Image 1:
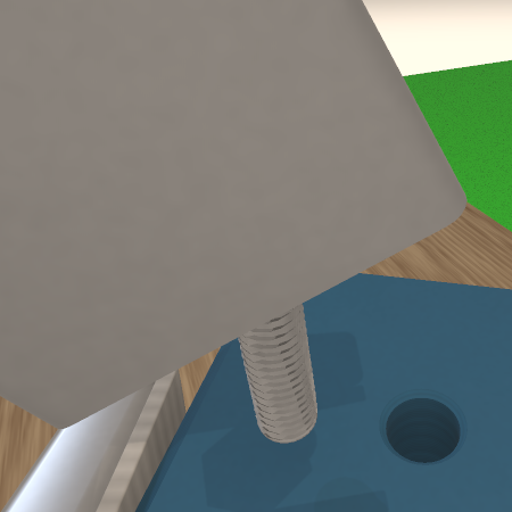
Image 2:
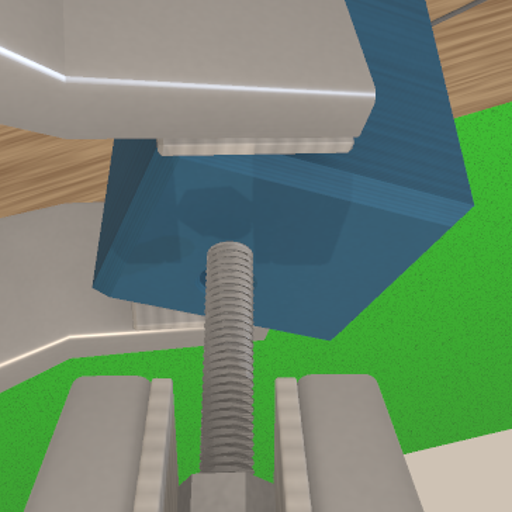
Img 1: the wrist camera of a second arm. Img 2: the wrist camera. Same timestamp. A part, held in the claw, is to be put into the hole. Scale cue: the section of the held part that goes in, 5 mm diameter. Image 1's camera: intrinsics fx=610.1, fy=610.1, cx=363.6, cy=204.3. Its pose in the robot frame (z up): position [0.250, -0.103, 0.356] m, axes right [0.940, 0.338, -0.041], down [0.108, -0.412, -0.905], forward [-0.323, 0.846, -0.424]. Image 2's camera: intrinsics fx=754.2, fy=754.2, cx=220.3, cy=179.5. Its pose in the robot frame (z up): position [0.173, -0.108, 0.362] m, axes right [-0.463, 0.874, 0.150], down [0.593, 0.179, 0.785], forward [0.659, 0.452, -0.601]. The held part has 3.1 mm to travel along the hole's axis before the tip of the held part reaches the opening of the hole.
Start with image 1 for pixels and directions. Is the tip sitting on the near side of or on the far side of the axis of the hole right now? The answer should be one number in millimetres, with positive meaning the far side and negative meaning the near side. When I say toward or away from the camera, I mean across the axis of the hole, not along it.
0
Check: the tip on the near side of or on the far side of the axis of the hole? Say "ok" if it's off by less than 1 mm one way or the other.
ok
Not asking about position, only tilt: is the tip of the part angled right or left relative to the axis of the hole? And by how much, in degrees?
0.0 deg
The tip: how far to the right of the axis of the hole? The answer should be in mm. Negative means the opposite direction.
-11
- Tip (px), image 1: [288, 418]
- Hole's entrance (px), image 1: [423, 424]
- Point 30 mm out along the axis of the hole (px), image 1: [429, 108]
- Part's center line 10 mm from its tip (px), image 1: [272, 333]
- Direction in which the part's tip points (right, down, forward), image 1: [0.04, 0.82, 0.57]
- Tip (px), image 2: [230, 253]
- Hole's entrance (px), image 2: [225, 283]
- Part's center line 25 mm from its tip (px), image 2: [226, 497]
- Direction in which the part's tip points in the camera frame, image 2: [0.02, -0.78, 0.63]
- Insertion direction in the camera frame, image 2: [0.02, -0.78, 0.63]
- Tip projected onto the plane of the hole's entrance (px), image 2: [230, 229]
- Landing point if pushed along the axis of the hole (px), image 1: [292, 440]
